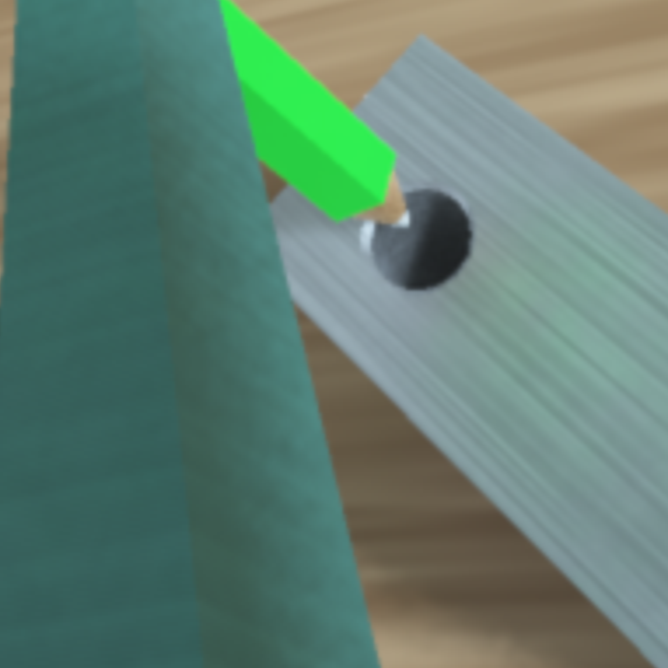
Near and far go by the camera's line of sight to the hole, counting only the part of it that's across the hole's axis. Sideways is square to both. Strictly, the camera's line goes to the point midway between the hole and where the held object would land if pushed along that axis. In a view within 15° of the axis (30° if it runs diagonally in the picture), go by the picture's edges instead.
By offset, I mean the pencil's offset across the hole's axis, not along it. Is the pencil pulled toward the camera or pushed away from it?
pushed
